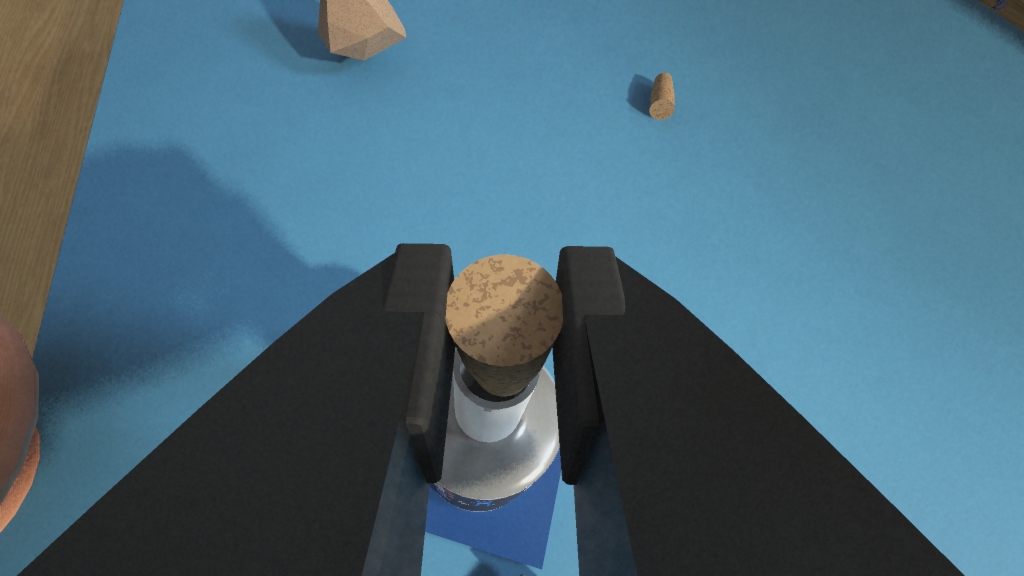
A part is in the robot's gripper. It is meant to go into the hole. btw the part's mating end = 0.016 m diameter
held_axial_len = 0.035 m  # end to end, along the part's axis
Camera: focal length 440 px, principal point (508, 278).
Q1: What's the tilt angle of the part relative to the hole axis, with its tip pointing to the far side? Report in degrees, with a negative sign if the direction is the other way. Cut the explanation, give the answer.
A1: 7

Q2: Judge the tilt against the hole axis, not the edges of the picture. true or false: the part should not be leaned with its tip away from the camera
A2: true

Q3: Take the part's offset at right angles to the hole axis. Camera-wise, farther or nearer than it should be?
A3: Nearer

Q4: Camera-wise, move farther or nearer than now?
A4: Farther

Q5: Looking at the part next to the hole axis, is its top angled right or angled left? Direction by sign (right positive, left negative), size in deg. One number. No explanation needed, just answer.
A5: -3
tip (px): (503, 367)
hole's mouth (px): (496, 365)
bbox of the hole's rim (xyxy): [459, 331, 533, 401]
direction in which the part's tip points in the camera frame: [-0.01, 0.42, 0.91]

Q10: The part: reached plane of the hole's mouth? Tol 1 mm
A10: no
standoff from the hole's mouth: 4.8 mm
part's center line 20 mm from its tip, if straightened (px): (513, 327)
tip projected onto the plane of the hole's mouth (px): (501, 374)
